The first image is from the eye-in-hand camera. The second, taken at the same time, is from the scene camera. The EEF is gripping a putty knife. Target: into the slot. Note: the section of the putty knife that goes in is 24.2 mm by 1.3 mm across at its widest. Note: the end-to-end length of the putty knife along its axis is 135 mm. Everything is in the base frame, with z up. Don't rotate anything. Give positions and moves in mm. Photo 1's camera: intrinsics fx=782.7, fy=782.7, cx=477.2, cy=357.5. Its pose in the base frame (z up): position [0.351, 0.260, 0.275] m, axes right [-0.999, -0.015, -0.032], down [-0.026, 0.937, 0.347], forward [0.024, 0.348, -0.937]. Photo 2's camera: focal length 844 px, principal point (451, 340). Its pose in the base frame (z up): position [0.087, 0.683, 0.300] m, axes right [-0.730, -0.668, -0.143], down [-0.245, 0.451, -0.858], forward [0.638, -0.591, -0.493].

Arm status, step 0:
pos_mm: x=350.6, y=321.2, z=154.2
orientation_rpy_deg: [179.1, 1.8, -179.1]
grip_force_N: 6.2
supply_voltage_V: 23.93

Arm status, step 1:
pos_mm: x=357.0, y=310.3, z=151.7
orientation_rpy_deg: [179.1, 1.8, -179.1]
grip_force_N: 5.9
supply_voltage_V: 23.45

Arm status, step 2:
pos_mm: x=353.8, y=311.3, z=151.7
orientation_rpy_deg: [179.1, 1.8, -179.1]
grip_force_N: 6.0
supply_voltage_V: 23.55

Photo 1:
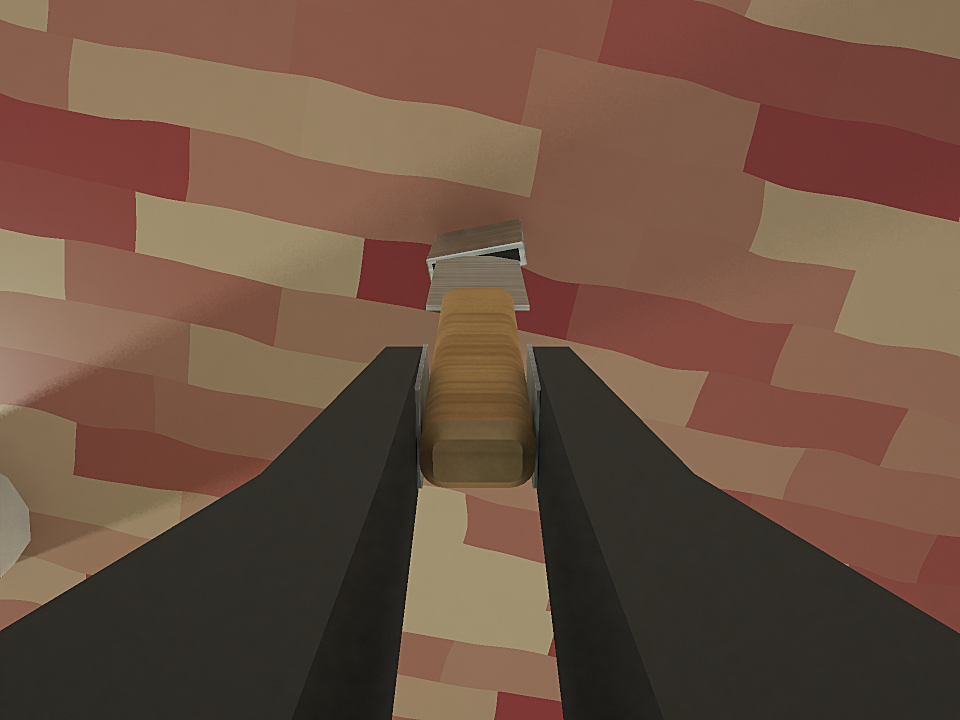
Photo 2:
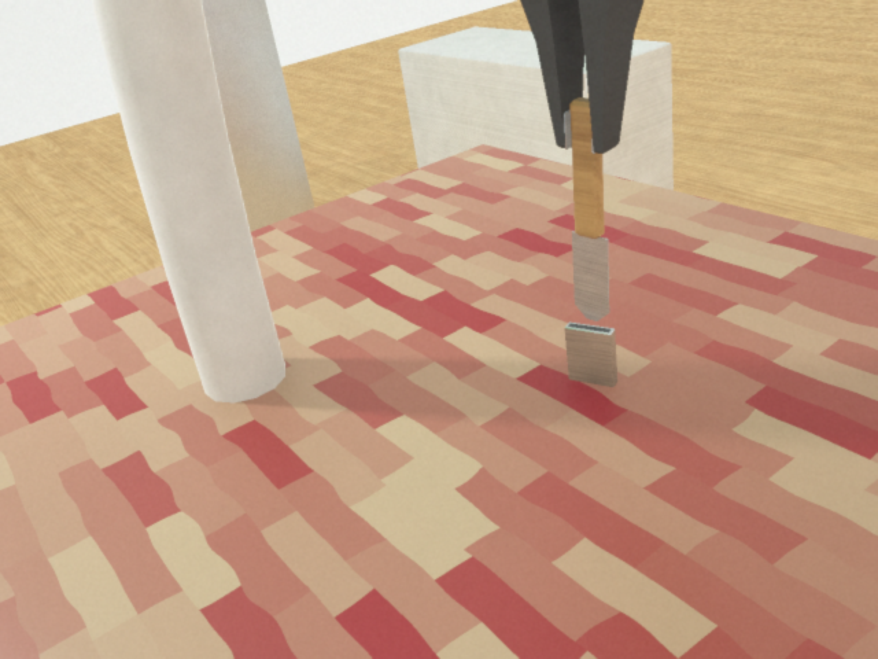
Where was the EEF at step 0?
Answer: x=350.6, y=321.2, z=154.2
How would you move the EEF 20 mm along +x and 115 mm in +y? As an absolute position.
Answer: x=373.8, y=426.3, z=151.7
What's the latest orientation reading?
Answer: [179.1, 1.8, -179.1]
